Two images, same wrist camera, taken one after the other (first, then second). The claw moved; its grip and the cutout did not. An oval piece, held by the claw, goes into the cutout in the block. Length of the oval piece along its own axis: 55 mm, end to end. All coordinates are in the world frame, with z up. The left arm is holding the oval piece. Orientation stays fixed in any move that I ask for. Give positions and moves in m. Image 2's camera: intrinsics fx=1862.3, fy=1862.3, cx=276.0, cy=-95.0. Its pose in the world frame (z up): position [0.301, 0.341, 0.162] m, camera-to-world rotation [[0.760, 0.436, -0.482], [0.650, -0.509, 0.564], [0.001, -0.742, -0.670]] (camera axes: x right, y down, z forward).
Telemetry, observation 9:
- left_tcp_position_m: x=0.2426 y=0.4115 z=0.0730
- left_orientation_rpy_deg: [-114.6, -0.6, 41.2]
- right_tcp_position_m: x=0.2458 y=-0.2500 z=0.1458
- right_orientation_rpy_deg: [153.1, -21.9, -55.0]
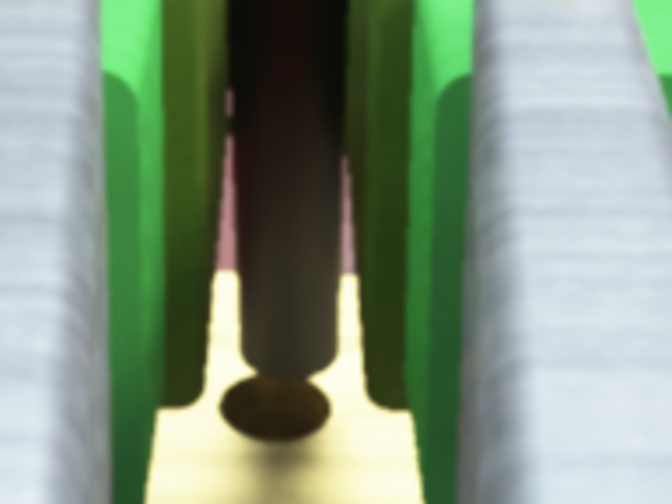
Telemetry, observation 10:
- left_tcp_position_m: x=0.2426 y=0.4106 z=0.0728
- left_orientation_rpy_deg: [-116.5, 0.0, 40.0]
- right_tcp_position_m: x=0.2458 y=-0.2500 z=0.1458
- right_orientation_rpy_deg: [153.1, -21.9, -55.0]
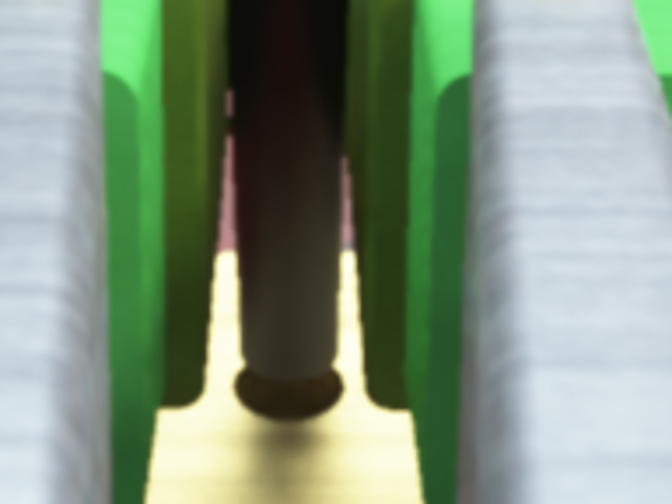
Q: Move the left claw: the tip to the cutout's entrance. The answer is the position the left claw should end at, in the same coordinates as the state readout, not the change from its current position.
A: x=0.2427 y=0.4104 z=0.0682
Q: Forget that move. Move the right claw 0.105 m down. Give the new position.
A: x=0.2458 y=-0.2500 z=0.0408
